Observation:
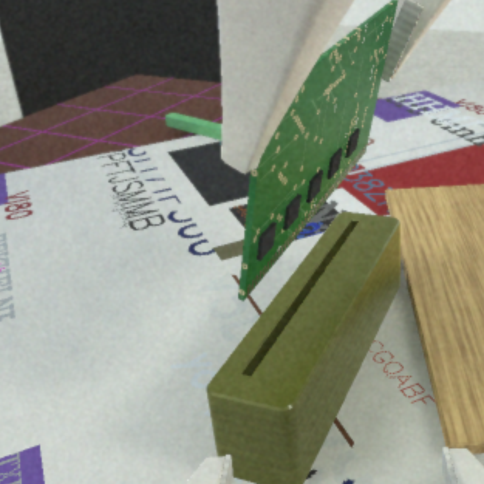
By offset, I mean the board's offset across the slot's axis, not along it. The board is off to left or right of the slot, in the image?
Right
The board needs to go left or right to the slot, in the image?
Left
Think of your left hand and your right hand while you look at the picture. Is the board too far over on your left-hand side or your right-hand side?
It's too far over on the right-hand side.
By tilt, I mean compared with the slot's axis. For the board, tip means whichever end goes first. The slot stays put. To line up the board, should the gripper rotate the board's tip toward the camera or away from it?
Rotate the tip 10.3° toward the camera.
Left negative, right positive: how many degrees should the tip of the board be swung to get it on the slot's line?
10.8°
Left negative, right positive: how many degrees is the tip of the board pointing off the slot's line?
-10.8°
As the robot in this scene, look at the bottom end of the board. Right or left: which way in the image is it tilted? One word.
left
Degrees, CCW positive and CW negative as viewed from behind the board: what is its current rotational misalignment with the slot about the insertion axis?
-2.4°
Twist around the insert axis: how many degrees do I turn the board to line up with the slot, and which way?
2.4°, counterclockwise
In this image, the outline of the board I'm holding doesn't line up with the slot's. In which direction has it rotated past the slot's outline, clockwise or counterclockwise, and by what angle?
Clockwise, 2.4°.
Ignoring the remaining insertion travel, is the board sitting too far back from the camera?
Yes.
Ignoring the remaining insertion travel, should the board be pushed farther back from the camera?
No.
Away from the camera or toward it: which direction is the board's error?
Away from the camera.
